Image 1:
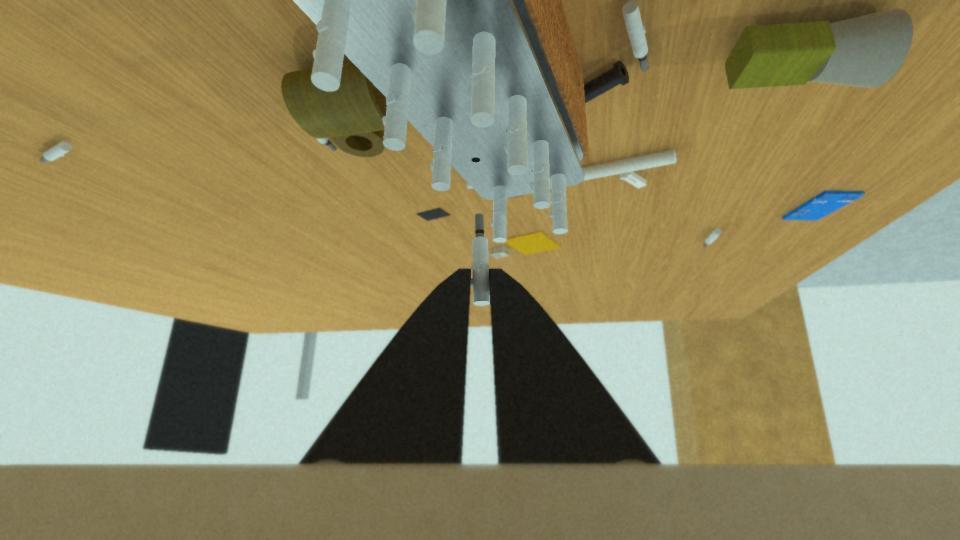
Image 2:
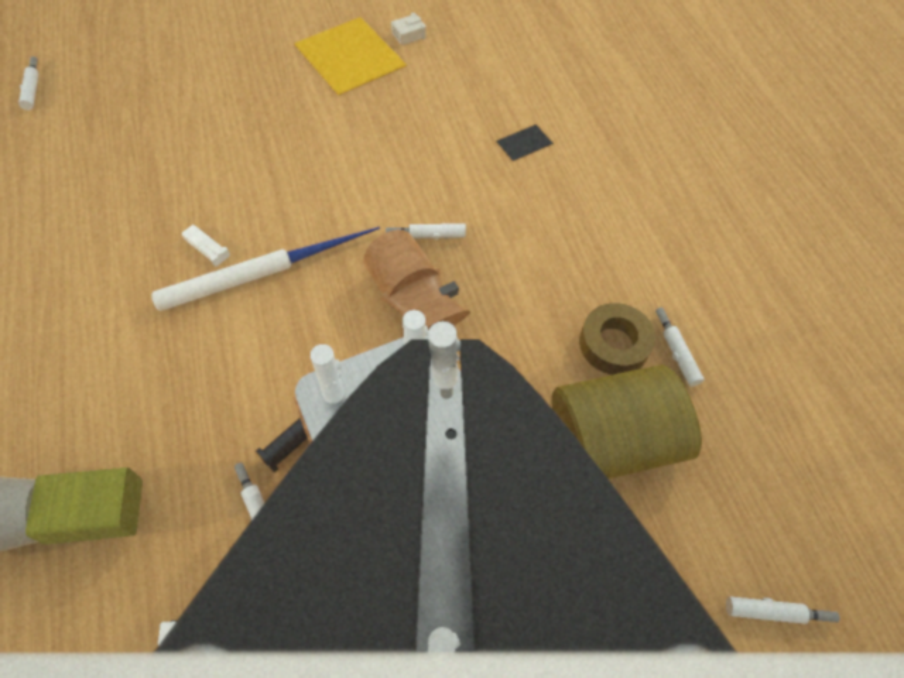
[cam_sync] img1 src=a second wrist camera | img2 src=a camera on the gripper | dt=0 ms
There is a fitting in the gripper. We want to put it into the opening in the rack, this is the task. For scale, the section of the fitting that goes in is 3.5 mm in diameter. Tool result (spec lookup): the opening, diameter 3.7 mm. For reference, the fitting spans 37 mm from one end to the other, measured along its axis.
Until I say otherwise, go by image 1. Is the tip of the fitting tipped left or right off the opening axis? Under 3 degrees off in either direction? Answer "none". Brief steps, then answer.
Tip at [479, 215]
30 mm back along its center line: [481, 285]
If it were straight, that would be at [477, 287]
The difference has a component of 3.4 px right
At about 2.64 px/mm, that's 3.4 / 2.64 = 1.3 mm
Its tail end leans asin(1.3 / 30) = 2° that way, so its tip points left
=> none
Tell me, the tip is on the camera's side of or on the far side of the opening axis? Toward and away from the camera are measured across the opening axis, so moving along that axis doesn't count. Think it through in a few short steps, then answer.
Image 1: tip at [479, 215], opening at [475, 159]
Image 2: tip at [446, 393], opening at [451, 433]
Let g be the gap along the axis, d the offset away from image 1's camera, and s the offset to the right in image 1
s ≈ 1.9 mm
In image 1 it looks 21.6 mm out along the axis: 0.85 g + 0.53 d = 21.6
In image 2 it looks 10.8 mm out along the axis: 0.37 g + 0.93 d - 0.05 s = 10.8
Solving: g = 24.1 mm, d = 2.1 mm
=> far side
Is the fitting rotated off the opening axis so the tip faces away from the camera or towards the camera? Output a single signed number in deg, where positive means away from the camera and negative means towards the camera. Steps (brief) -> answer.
Tip at [479, 215]
30 mm back along its center line: [481, 285]
If it were straight, that would be at [477, 287]
The difference has a component of 1.7 px towards the camera
At about 0.69 px/mm, that's 1.7 / 0.69 = 2.5 mm
Its tail end leans asin(2.5 / 30) = 5° that way, so its tip points away from the camera
=> 5
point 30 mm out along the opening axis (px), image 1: [474, 226]
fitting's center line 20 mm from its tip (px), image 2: [444, 364]
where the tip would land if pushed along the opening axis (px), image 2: [444, 427]
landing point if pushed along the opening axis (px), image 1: [480, 162]
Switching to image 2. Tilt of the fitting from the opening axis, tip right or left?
right
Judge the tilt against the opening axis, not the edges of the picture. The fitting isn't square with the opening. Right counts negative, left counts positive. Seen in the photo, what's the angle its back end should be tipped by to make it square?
-2°
